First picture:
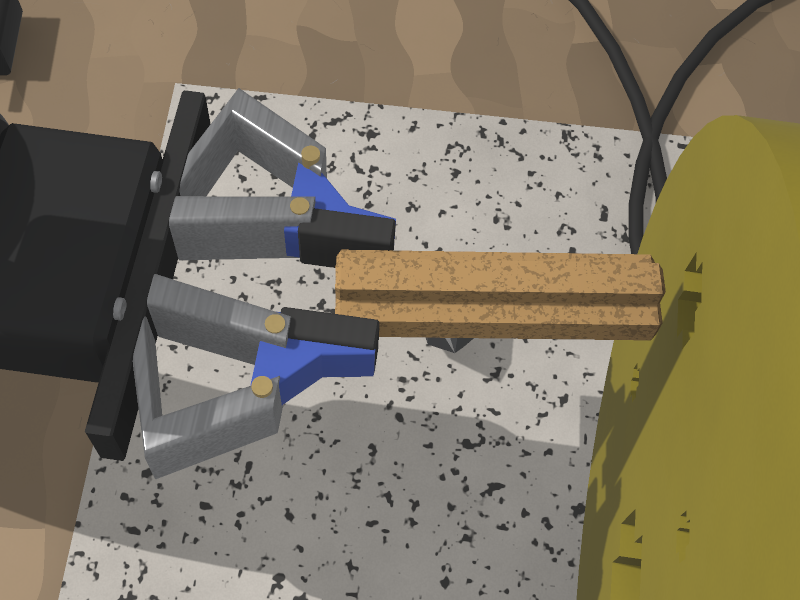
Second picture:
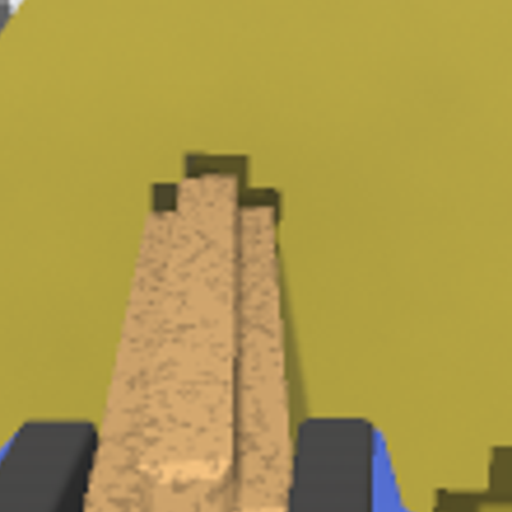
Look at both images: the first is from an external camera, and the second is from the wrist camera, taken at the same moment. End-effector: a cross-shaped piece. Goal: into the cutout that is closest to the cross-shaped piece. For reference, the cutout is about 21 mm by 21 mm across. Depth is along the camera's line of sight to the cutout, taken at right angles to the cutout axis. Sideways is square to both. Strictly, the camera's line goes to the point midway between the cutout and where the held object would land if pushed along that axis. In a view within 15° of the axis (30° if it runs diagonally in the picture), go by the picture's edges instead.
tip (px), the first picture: (655, 297)
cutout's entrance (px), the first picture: (689, 300)
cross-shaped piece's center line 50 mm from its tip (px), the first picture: (444, 294)
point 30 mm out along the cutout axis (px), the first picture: (563, 283)
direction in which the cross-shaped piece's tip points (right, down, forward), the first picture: [1.00, 0.01, 0.04]
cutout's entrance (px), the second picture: (215, 216)
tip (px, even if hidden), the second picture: (211, 232)
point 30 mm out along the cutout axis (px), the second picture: (180, 300)
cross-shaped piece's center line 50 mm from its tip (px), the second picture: (200, 408)
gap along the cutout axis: 8.2 mm
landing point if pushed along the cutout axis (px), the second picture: (219, 212)
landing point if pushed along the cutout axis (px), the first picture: (690, 302)
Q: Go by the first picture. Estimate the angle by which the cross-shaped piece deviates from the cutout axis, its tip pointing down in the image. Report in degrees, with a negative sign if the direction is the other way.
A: -7
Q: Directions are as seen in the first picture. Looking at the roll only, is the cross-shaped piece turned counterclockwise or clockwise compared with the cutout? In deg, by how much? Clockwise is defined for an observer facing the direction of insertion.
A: counterclockwise, 3°
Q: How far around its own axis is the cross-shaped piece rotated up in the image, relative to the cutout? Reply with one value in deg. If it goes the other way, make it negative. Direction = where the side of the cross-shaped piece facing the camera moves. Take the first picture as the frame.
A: 3
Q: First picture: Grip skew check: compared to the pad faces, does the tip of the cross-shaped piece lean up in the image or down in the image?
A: up
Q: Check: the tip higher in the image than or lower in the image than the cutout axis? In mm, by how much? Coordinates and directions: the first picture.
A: lower, 0.3 mm
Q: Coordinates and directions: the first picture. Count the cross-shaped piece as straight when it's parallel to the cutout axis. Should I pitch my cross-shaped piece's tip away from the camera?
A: No.
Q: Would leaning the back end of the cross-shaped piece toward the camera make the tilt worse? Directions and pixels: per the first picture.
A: Yes
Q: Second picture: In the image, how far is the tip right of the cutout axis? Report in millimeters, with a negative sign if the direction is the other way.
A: 0.4
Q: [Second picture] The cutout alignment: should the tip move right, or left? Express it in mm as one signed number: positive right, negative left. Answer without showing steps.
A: -0.4
